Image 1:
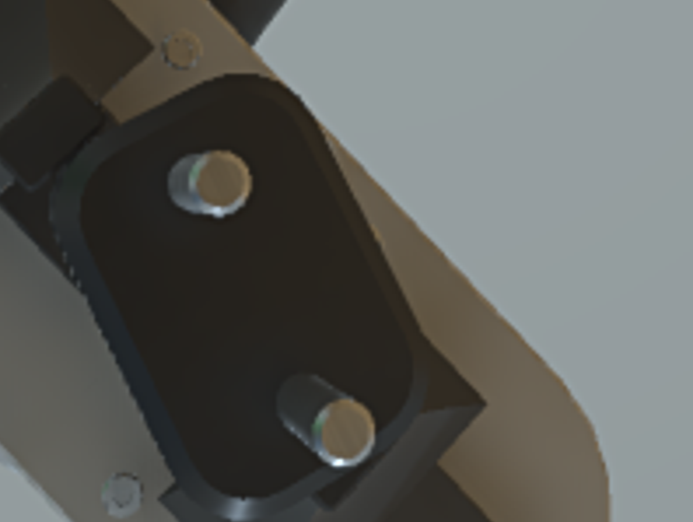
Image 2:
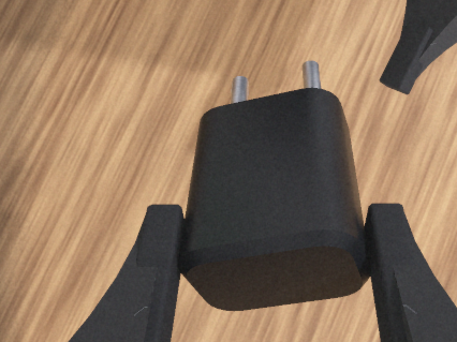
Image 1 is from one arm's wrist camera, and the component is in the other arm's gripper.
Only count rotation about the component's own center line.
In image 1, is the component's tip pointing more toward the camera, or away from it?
Toward

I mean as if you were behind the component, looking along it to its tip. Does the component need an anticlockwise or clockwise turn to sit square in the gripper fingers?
Clockwise
